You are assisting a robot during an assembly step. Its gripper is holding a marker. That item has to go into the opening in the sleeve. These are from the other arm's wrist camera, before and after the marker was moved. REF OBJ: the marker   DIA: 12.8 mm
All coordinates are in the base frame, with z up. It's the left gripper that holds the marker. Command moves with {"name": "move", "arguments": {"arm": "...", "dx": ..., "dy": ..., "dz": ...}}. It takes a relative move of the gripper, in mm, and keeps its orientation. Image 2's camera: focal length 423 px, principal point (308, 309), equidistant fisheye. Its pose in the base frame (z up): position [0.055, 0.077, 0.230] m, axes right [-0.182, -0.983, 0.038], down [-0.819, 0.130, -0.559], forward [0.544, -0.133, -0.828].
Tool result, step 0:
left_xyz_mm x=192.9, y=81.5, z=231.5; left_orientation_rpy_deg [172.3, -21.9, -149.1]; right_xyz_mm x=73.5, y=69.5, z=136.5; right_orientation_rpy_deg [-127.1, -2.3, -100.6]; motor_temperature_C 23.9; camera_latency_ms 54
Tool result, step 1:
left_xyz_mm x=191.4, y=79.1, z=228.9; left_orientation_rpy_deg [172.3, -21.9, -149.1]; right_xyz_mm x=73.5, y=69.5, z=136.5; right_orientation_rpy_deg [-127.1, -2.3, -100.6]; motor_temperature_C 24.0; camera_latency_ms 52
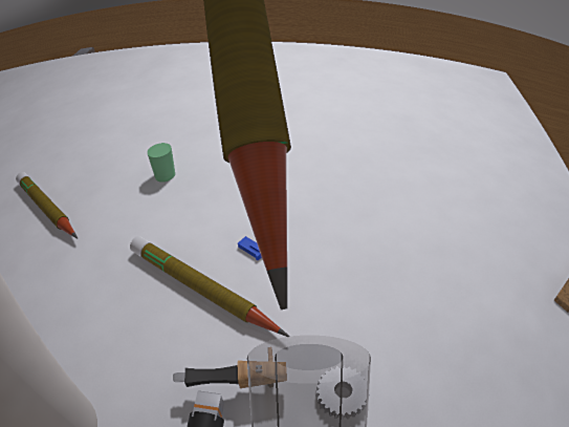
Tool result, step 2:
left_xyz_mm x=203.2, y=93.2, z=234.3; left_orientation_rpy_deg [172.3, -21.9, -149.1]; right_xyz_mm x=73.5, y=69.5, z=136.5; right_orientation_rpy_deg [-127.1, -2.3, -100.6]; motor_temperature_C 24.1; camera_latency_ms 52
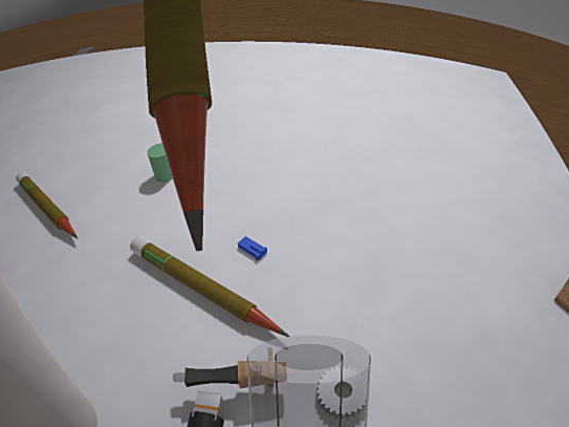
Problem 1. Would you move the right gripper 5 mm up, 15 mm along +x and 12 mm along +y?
{"name": "move", "arguments": {"arm": "right", "dx": 15.0, "dy": 12.0, "dz": 5.0}}

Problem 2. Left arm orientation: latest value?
[172.3, -21.9, -149.1]
